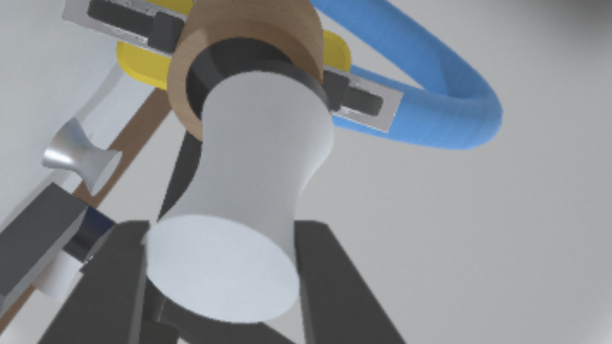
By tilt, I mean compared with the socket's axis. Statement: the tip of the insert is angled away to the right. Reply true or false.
true
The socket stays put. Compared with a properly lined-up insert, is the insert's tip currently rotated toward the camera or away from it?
The tip is rotated 7° toward the camera.
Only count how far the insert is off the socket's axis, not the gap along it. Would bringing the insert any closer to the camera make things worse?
No
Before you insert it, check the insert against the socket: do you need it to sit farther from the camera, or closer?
Closer
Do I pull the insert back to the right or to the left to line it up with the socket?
left
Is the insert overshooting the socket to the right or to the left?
right
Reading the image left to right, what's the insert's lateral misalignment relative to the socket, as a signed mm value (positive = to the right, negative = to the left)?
+7.4 mm
